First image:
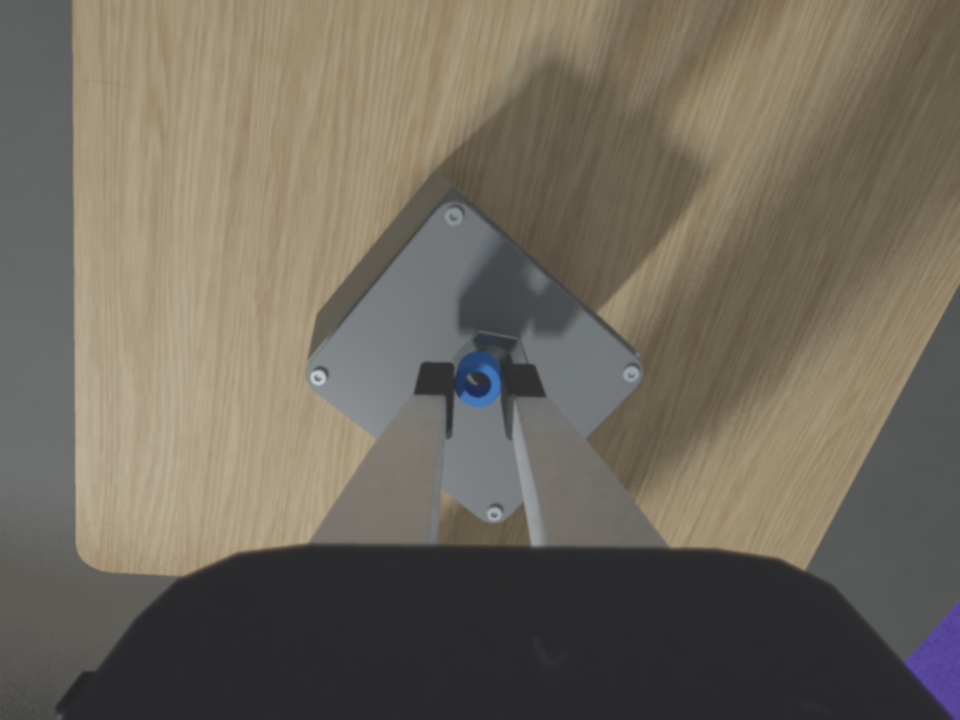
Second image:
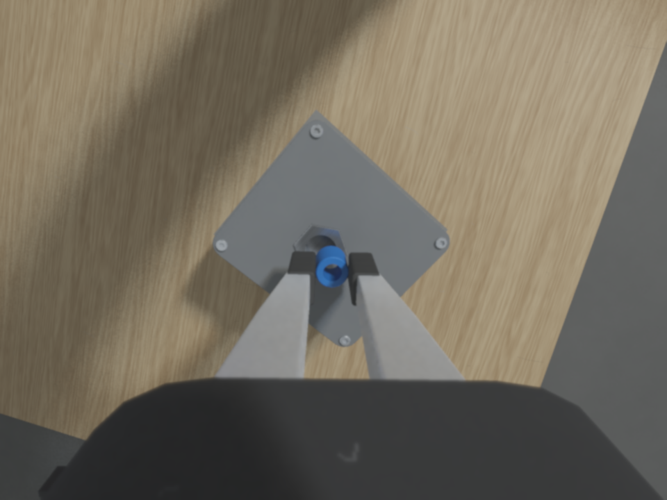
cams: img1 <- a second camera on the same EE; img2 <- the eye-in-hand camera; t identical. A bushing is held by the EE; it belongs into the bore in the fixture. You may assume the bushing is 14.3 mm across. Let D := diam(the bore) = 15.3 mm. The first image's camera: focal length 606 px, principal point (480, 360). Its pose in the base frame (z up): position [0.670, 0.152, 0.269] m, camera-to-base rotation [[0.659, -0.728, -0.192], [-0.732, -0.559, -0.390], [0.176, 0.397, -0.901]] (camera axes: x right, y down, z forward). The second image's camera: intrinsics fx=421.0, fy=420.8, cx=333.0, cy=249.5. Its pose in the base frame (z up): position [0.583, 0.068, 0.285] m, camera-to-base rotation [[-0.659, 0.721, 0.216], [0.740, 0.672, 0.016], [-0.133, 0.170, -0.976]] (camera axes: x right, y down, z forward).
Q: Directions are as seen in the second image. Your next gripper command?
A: Swing the bushing's back end 2.3° left and 2.5° to the near side, pivoting on its leading end. Move the bushing 4.5 mm left and 1.6 mm to the near side. Then guide it straight in.
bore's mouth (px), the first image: (491, 367)
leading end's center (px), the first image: (478, 372)
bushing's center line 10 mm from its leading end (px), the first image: (478, 380)
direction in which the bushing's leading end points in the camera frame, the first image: [0.02, -0.23, 0.97]
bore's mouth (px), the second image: (320, 250)
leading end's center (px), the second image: (330, 260)
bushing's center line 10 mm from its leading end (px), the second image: (331, 268)
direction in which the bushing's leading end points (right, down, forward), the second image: [-0.06, -0.35, 0.94]
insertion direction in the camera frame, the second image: [-0.02, -0.31, 0.95]
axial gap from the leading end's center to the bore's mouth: 10.8 mm
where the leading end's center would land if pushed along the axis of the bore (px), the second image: (330, 253)
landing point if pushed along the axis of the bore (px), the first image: (478, 363)
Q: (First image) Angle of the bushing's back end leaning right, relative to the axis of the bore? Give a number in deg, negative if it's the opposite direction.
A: -2.1
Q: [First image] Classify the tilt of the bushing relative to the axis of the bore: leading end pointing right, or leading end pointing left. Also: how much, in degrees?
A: 2.1° right
